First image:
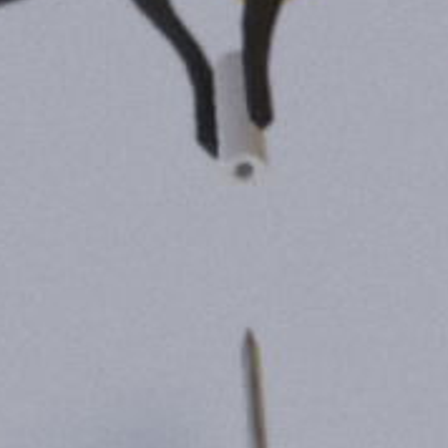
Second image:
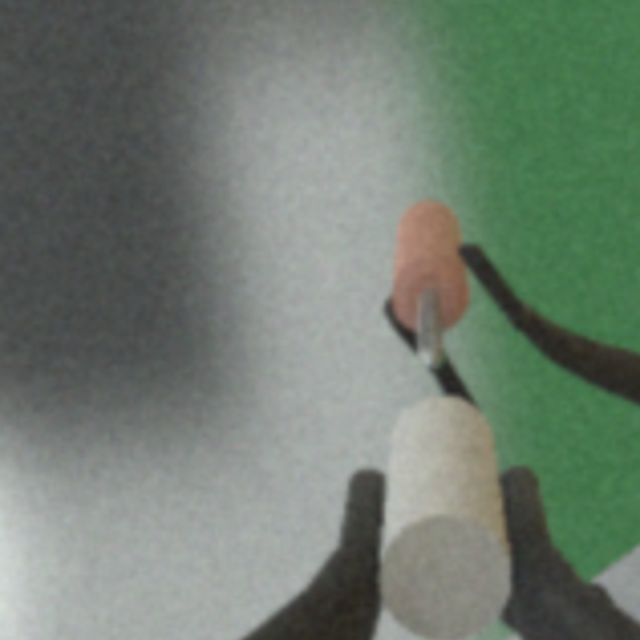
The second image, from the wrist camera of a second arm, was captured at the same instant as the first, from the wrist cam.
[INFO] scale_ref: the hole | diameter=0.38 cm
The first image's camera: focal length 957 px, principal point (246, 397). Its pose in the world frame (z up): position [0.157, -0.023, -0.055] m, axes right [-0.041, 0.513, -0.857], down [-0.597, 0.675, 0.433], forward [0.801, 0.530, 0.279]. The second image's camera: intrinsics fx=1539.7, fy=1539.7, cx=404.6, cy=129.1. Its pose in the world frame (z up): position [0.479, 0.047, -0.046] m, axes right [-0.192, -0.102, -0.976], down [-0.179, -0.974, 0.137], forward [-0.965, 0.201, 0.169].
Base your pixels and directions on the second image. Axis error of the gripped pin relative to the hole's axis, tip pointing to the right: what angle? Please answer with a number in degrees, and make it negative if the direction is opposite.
0
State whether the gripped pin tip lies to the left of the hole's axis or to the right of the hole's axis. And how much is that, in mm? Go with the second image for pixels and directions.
left, 1 mm
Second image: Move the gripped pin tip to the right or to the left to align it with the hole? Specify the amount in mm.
right, 1 mm
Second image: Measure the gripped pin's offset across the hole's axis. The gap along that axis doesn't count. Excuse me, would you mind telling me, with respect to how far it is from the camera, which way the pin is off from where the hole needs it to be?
Too far from the camera
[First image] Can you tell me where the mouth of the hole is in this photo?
(244, 171)
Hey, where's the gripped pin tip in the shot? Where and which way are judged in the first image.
(248, 326)
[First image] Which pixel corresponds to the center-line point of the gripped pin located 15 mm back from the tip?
(254, 397)
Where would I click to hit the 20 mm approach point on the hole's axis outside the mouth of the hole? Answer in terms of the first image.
(251, 245)
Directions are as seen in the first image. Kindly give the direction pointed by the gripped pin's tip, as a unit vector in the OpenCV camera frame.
[-0.06, -0.82, 0.56]
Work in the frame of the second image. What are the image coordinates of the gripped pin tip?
(432, 364)
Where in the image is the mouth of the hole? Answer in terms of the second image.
(442, 445)
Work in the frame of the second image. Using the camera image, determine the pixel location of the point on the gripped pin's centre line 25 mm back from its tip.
(431, 318)
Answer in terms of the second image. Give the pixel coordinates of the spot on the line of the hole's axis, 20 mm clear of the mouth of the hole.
(441, 390)
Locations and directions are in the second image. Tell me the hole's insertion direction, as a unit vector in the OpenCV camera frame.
[-0.02, 0.09, -1.00]
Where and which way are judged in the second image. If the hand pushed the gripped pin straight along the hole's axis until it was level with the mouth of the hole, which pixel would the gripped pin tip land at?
(432, 467)
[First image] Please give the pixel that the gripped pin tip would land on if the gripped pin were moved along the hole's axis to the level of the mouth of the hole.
(234, 167)
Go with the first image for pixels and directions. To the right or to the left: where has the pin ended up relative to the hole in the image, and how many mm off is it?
To the left, 2 mm
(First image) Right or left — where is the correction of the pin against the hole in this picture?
Right
